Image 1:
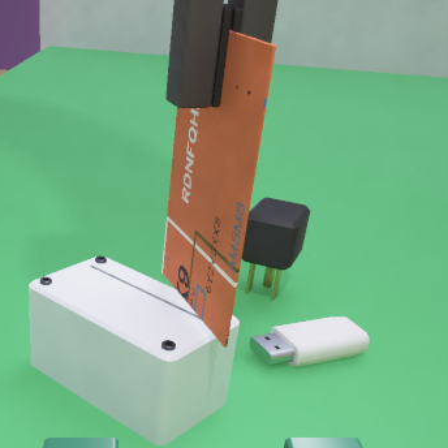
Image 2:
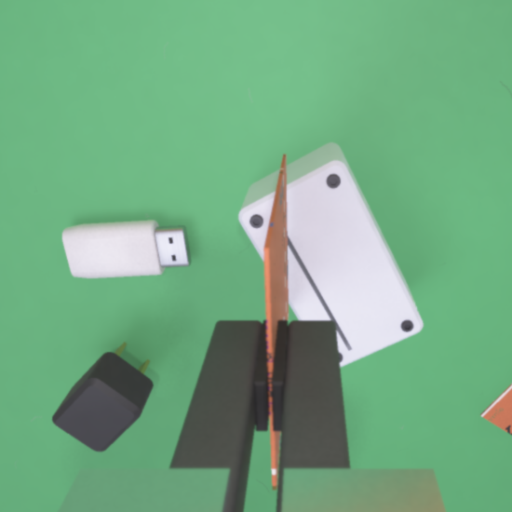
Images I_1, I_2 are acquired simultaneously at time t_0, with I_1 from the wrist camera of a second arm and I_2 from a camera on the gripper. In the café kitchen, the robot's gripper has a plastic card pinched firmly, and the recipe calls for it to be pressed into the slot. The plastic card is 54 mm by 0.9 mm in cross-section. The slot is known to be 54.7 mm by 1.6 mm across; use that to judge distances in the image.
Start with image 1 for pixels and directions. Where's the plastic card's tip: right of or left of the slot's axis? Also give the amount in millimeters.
17.6 mm right

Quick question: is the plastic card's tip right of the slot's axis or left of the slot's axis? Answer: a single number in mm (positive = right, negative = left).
17.6

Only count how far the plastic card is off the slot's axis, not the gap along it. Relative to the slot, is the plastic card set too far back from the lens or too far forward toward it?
Too far forward toward the lens, 14.4 mm.

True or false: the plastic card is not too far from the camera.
True

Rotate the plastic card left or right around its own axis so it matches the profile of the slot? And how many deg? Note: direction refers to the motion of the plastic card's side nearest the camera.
28° right

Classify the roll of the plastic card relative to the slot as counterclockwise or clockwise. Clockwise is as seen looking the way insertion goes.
Clockwise

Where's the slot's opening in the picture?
[142, 290]

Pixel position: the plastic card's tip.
[191, 306]

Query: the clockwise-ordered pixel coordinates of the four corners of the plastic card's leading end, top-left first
[162, 274], [165, 274], [224, 345], [222, 345]

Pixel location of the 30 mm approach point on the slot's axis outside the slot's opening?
[148, 211]

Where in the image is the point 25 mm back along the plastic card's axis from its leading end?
[199, 238]

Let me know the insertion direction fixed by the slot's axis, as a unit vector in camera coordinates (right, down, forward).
[-0.05, 0.84, 0.55]

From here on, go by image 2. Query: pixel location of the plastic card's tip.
[286, 237]

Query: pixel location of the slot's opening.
[316, 290]

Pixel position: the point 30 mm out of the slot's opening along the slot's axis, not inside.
[317, 330]

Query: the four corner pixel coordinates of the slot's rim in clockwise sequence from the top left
[277, 226], [281, 224], [351, 347], [347, 349]

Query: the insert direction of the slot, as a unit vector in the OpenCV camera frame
[0.00, -0.43, 0.90]

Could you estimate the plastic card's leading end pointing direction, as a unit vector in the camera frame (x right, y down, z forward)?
[0.00, -0.43, 0.90]

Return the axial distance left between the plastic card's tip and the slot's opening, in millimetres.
3.0

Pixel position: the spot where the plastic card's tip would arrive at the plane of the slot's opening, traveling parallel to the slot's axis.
[286, 234]

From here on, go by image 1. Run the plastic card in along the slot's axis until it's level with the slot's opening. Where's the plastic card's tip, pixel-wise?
[190, 314]

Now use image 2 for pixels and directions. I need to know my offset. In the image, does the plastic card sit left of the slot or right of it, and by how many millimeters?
Left of it, 10.7 mm

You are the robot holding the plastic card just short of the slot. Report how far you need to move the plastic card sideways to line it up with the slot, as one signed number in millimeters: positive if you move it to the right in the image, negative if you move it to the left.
+10.7 mm
